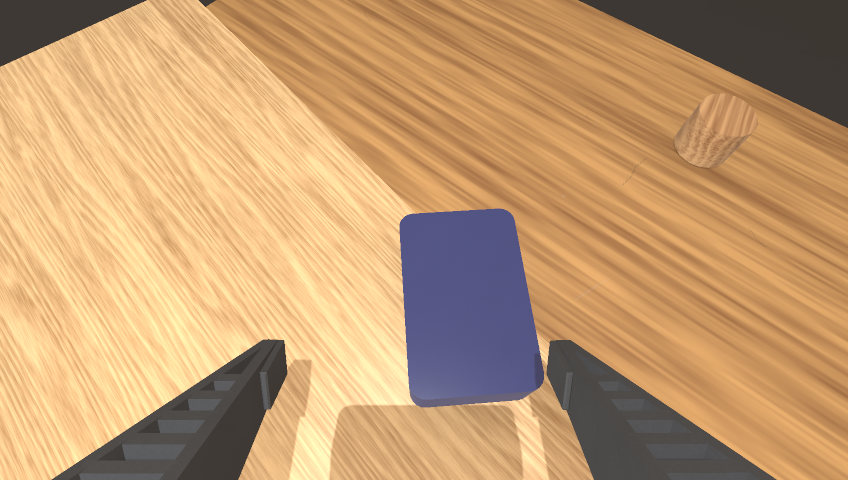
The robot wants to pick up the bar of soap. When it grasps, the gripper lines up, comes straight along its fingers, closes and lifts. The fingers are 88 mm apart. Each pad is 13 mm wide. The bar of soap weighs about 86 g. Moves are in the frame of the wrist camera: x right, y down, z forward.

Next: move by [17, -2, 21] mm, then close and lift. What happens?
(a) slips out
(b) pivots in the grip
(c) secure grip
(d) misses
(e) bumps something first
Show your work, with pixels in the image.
Open fingertips: [346, 337] and [576, 337]
Their height above the table: 36 mm
Way in: clear.
Between the pads: nothing. They close 10 mm short of it.
Answer: d

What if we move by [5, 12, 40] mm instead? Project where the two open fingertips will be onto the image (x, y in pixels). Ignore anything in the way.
[327, 361] and [533, 361]

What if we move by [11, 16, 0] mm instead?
[317, 405] and [578, 405]

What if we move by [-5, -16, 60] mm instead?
[314, 289] and [502, 290]

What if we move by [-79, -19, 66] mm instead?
[164, 281] and [347, 281]
